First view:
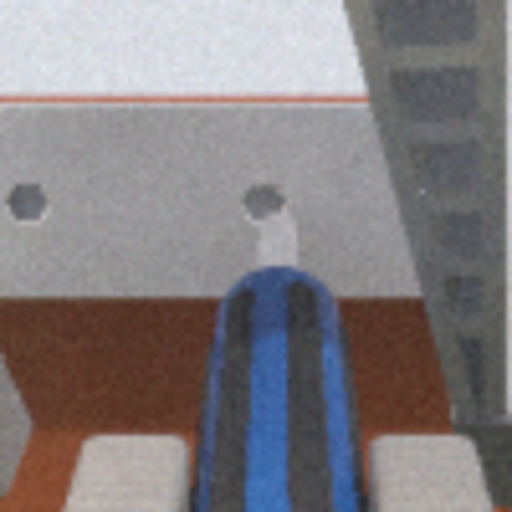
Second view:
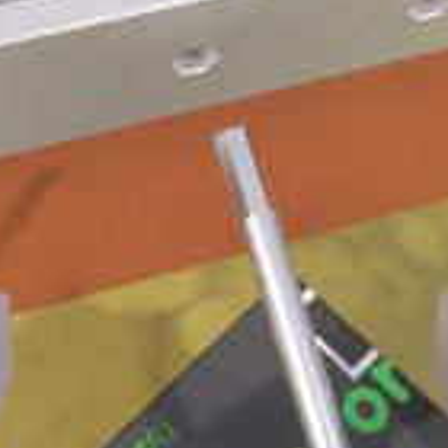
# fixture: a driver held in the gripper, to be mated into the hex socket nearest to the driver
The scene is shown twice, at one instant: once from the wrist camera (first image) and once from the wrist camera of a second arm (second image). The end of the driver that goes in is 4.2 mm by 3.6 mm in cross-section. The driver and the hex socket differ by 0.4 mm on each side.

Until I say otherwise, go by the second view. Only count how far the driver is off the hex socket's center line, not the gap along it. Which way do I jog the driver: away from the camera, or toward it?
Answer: toward

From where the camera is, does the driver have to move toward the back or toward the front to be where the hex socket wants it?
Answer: front

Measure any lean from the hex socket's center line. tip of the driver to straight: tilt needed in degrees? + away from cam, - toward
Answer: +9°

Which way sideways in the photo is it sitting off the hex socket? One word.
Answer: right

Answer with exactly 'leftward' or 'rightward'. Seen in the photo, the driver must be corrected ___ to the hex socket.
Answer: leftward
